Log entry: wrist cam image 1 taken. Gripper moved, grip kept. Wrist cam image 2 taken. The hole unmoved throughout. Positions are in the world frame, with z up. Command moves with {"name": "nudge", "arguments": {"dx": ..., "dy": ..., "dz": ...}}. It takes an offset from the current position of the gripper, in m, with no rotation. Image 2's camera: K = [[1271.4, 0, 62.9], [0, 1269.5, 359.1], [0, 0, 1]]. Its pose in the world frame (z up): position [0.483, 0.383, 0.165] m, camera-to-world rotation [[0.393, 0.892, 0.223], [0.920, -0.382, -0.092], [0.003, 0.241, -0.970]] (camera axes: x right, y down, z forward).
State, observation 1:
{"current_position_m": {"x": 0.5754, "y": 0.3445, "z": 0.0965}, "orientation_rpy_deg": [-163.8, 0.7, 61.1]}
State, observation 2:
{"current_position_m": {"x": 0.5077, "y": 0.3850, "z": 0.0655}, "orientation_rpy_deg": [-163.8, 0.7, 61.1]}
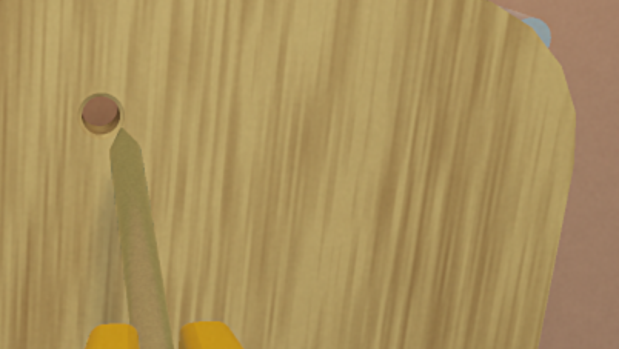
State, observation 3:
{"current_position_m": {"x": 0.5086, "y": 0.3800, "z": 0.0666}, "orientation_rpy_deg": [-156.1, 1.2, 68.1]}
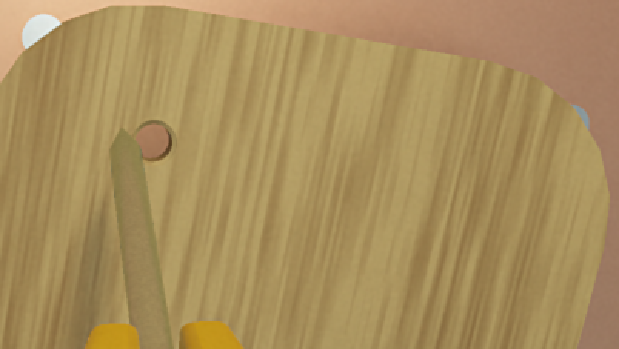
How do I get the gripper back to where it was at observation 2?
{"name": "nudge", "arguments": {"dx": -0.0009, "dy": 0.0050, "dz": -0.0011}}
